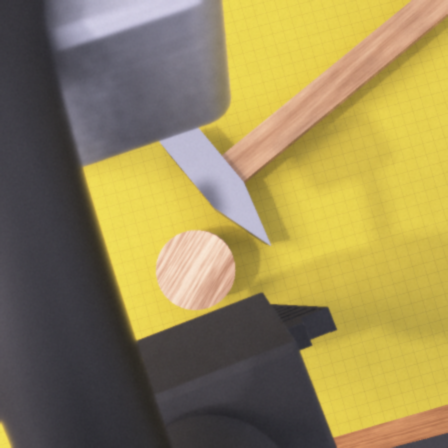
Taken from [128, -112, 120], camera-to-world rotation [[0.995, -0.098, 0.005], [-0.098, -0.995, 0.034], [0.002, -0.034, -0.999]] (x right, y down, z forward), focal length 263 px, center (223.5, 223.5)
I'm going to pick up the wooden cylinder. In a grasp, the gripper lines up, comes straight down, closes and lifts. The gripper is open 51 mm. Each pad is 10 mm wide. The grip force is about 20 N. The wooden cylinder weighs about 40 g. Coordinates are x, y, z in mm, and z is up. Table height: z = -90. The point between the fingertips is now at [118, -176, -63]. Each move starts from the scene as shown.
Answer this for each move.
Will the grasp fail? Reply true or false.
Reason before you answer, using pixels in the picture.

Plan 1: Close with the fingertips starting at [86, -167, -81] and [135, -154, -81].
Open fingertips: [175, 311] and [238, 287]
Their height above the table: 9 mm
Way in: clear.
The fingers overlap it by 20 mm from their tips.
They meet a corner or a slope.
That's too steep for friction to hold.
Answer: true

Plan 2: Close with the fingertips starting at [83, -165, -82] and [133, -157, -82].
Open fingertips: [171, 309] and [236, 291]
Their height above the table: 8 mm
Way in: clear.
The fingers overlap it by 21 mm from their tips.
They meet a corner or a slope.
That's too steep for friction to hold.
Answer: true
